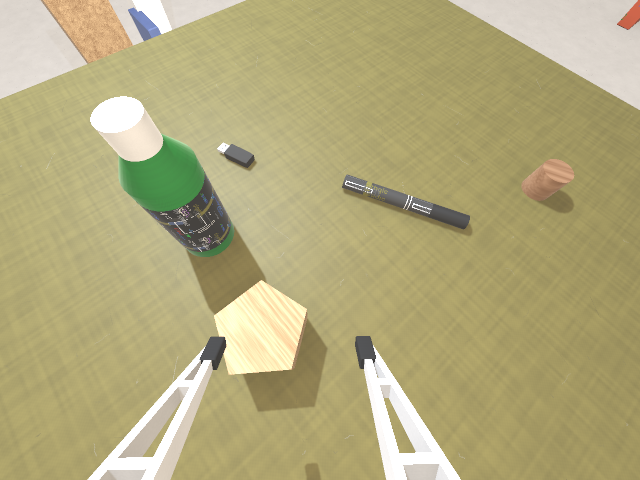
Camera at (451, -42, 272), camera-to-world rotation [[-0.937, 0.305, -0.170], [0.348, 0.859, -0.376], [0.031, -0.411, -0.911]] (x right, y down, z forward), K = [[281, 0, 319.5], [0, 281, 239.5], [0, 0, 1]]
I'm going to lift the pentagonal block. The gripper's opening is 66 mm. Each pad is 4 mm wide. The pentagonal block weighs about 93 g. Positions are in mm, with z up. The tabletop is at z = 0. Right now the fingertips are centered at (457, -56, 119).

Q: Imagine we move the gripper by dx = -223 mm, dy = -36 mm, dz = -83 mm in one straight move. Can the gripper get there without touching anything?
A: Yes
